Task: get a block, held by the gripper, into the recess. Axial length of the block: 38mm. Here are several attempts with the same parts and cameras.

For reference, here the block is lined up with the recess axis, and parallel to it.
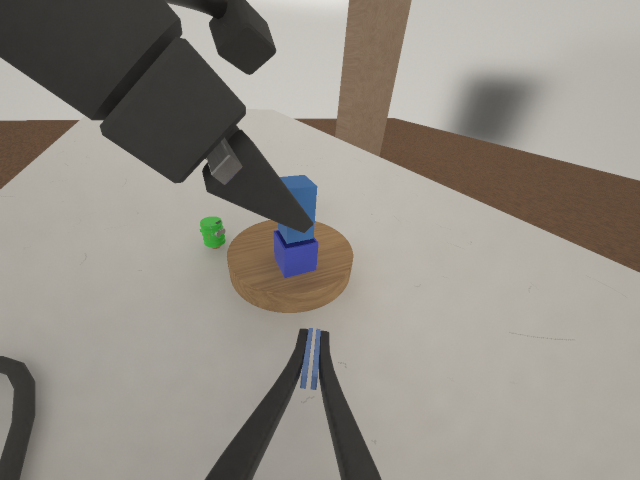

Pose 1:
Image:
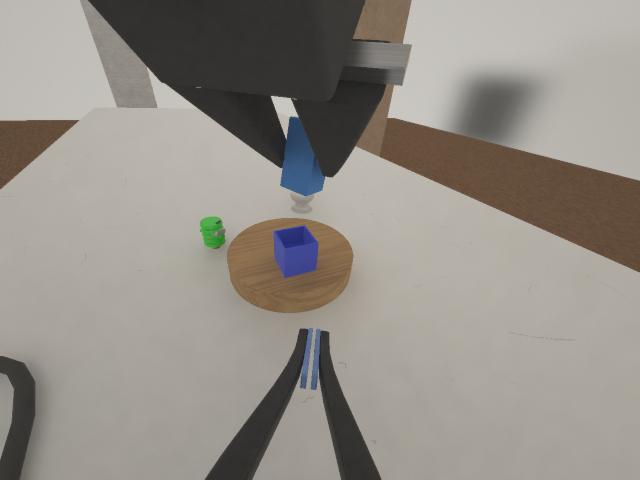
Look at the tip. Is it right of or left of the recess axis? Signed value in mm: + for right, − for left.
+3.2
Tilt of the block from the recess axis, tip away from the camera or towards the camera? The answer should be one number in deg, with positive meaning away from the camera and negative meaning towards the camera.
-4
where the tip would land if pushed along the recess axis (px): (300, 236)

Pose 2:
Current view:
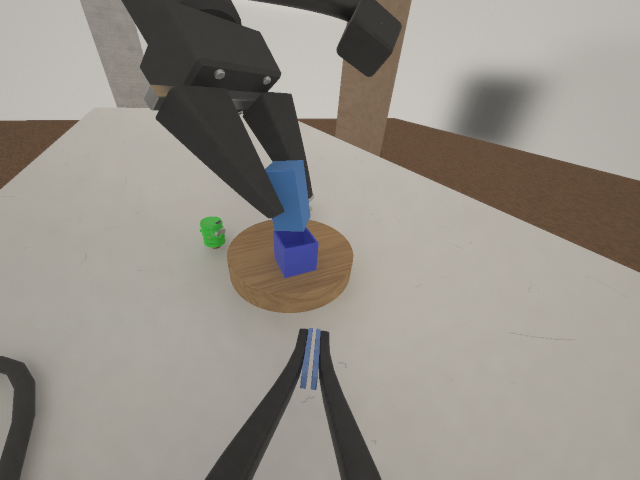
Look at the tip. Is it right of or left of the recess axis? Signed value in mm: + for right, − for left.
-1.5
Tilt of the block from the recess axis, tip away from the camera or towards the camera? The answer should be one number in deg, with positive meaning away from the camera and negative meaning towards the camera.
-2
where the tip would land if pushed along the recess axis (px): (293, 239)
